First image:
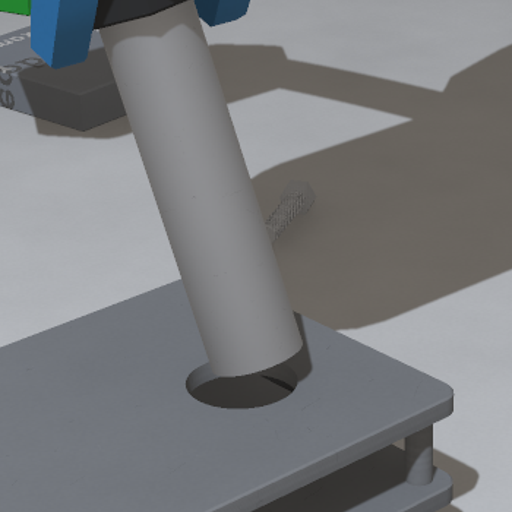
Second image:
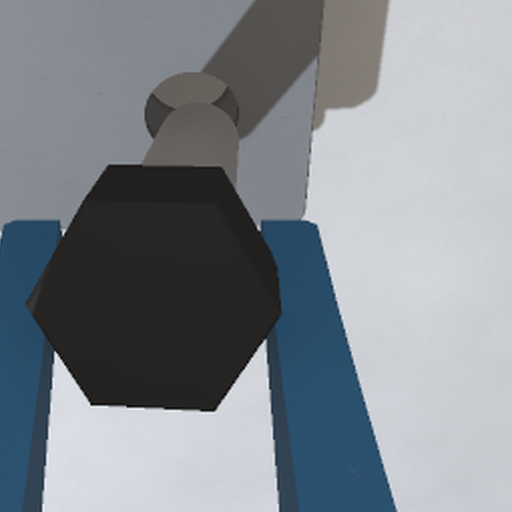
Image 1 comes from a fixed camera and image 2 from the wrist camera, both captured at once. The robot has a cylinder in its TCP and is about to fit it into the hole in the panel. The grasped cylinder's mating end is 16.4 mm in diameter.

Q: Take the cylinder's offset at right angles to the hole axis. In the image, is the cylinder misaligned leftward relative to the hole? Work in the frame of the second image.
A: No
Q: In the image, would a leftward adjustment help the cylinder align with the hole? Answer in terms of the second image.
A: Yes
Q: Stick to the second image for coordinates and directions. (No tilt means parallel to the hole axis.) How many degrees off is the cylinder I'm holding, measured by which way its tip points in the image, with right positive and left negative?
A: 5°
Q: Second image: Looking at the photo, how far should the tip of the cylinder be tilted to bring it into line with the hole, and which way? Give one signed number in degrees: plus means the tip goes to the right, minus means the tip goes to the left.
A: -5°
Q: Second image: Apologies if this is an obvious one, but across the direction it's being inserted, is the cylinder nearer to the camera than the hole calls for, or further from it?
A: further
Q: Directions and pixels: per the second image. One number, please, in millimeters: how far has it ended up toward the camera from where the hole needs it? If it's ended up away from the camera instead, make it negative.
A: -3.2 mm
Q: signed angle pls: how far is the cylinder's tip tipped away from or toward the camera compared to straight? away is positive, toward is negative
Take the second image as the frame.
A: +17°
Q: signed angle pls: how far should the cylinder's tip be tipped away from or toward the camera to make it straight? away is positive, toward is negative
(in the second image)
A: -17°
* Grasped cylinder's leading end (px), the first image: [257, 356]
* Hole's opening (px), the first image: [241, 381]
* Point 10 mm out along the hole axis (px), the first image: [239, 330]
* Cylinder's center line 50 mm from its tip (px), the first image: [168, 83]
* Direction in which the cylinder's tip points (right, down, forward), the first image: [0.29, 0.92, 0.26]
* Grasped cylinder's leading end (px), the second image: [198, 141]
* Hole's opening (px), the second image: [191, 115]
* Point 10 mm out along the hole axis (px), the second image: [193, 138]
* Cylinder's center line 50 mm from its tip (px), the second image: [175, 222]
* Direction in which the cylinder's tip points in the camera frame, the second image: [0.11, -0.26, 0.96]
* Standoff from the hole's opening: 5.7 mm
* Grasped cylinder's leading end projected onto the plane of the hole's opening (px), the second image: [197, 128]
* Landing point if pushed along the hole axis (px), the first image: [258, 385]
